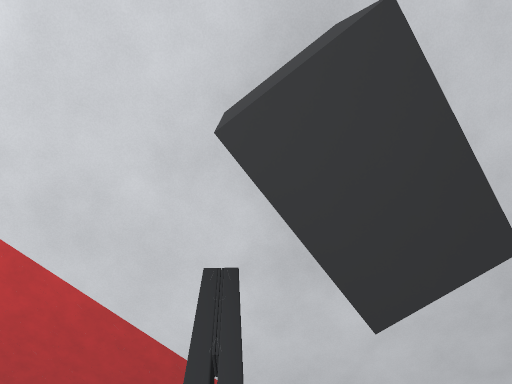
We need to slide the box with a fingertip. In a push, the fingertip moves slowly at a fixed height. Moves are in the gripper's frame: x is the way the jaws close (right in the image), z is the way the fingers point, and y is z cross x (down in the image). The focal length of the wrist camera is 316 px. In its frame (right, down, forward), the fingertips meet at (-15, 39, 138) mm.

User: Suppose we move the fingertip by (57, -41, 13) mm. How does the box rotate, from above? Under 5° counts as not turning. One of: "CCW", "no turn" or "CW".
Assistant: no turn

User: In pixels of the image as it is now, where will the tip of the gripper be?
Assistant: (361, 185)

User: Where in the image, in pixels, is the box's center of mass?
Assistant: (355, 173)

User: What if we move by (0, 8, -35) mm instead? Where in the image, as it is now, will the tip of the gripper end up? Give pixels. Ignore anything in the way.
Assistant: (218, 372)

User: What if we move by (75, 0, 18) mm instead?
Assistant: (376, 246)

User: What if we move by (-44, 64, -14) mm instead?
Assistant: (142, 380)

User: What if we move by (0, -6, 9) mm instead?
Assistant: (222, 255)
